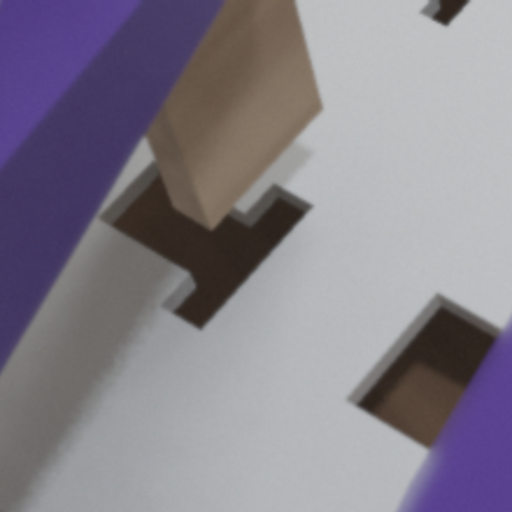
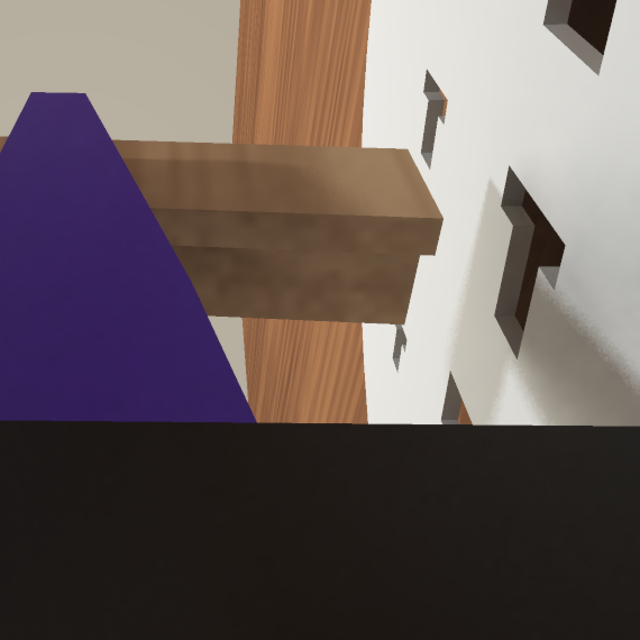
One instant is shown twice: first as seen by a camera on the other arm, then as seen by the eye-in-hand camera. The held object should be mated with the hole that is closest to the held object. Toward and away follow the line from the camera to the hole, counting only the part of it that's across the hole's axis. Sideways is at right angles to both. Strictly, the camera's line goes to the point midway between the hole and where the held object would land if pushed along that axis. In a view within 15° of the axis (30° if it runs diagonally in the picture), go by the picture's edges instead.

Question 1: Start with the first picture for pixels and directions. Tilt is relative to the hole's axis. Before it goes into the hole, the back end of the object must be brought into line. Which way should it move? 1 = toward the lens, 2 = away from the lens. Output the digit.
2

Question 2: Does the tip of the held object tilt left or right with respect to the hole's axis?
Left

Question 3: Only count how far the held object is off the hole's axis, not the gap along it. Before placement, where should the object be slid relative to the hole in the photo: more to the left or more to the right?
It should be slid more to the left.

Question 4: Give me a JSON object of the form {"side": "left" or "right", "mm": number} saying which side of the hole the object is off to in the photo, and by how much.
{"side": "right", "mm": 4.9}

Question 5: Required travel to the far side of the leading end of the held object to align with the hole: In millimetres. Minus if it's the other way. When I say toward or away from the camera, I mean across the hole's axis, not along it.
-2.5

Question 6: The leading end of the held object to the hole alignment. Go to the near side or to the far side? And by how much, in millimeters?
2.5 mm to the near side
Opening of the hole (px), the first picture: x=191, y=227
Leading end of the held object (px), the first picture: x=199, y=127
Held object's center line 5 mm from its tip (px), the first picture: x=188, y=96
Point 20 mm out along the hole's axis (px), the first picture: x=136, y=105
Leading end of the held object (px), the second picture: x=410, y=246
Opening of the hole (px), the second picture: x=519, y=272
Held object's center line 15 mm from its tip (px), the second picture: x=286, y=241
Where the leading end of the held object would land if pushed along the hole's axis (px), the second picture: x=505, y=245
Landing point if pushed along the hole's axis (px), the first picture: x=227, y=194

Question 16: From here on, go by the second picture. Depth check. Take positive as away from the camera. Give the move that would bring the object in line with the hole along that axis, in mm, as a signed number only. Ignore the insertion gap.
-4.4

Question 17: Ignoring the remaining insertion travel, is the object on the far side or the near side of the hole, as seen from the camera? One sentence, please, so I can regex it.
It is on the far side.
